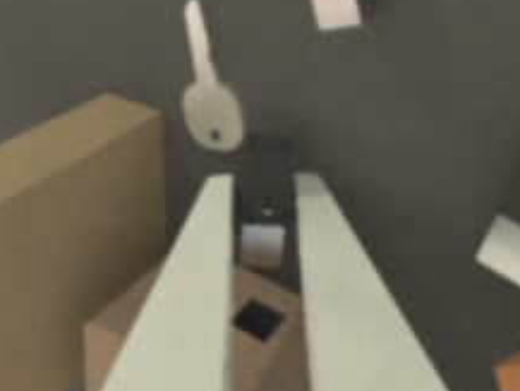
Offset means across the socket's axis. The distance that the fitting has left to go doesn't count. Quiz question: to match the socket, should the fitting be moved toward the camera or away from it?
Toward it

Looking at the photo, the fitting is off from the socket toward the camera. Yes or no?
No

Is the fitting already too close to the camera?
No

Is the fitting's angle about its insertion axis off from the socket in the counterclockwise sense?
Yes.
